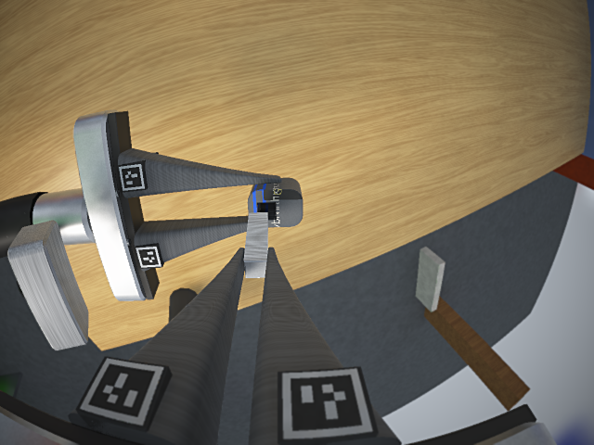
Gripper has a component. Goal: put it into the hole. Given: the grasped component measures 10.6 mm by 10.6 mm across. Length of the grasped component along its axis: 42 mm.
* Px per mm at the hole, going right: 1.6
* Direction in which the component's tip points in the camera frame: [-0.08, -0.54, 0.84]

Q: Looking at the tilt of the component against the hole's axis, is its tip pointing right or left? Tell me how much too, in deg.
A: Left, 4 deg

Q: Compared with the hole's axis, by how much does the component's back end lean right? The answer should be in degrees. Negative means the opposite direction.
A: 4

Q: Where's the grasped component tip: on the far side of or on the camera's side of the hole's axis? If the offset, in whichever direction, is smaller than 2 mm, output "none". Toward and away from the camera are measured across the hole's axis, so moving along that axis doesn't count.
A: none

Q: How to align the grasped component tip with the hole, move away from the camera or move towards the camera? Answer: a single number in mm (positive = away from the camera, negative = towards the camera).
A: -0.9
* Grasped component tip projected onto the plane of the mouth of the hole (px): (260, 211)

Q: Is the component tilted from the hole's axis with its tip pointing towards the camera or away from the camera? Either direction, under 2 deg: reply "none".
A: Towards

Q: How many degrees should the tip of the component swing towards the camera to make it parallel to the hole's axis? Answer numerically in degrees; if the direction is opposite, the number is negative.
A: -9

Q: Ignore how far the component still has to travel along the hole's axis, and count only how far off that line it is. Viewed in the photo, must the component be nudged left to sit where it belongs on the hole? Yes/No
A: No

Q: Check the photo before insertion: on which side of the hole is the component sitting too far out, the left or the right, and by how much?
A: The left, 3.8 mm
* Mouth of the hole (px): (266, 211)
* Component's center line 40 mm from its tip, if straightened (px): (251, 255)

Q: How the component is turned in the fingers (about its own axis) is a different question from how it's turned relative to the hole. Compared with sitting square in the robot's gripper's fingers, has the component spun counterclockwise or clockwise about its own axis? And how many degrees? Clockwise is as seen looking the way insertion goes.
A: Clockwise, 1 deg
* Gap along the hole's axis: 13.0 mm
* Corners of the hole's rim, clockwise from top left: (257, 202), (275, 202), (276, 219), (258, 220)
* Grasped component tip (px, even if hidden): (258, 220)
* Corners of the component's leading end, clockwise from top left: (249, 213), (266, 212), (267, 226), (250, 227)
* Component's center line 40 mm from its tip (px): (256, 266)
